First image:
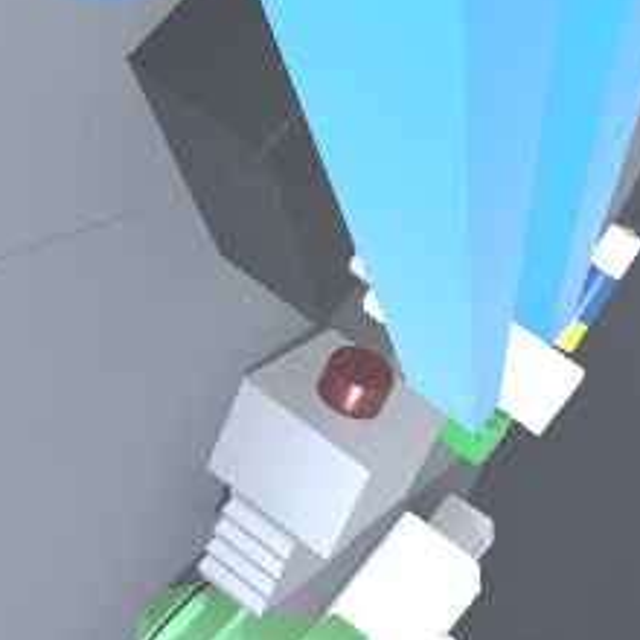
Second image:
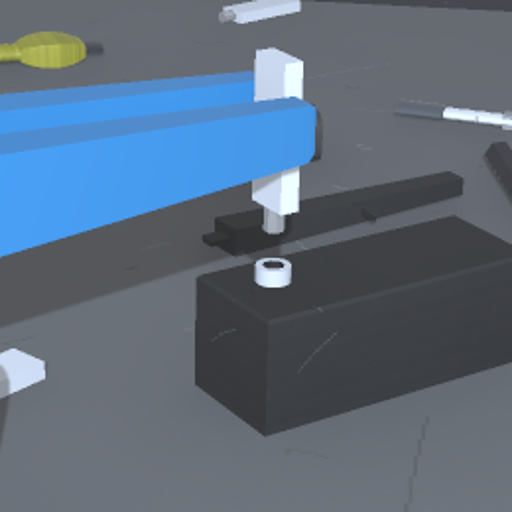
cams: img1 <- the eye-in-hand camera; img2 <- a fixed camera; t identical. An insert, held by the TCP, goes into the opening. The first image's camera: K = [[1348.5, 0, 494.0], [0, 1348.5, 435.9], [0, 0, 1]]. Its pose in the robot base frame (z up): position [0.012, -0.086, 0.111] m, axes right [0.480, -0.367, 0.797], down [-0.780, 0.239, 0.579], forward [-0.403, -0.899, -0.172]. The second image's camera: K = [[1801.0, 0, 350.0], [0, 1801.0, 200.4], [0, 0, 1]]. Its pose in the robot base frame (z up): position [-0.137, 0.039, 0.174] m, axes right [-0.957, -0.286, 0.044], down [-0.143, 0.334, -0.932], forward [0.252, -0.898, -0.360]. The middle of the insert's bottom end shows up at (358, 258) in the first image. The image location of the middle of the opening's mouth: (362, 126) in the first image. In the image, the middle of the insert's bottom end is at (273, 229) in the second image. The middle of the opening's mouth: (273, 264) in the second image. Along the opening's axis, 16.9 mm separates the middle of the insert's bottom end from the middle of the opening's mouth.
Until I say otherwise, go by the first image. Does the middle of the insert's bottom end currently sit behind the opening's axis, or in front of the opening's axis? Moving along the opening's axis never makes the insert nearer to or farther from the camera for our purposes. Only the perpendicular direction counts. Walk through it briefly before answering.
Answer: The first image: tip at (358, 258), opening at (362, 126)
The second image: tip at (273, 229), opening at (273, 264)
Let g be the gap along the axis, d the offset away from the first image's camera, and s the offset downward in the first image
s ≈ 14.4 mm
In the first image it looks 8.3 mm out along the axis: 0.93 g + 0.37 d - 0.01 s = 8.3
In the second image it looks -0.1 mm across the axis (right is positive): 0.6 d + 0.8 s = -0.1
Solving: g = 16.8 mm, d = -19.4 mm
Answer: in front
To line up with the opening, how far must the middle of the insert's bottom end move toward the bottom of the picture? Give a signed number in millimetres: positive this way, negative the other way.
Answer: -14.4
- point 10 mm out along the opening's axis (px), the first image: (418, 165)
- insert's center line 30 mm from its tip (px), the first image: (552, 397)
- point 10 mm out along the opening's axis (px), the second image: (274, 215)
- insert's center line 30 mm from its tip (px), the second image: (279, 63)
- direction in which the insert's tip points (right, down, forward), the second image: [-0.04, 0.93, 0.36]
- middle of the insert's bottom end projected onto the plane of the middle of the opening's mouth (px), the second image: (271, 318)
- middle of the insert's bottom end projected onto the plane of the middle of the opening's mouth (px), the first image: (253, 183)
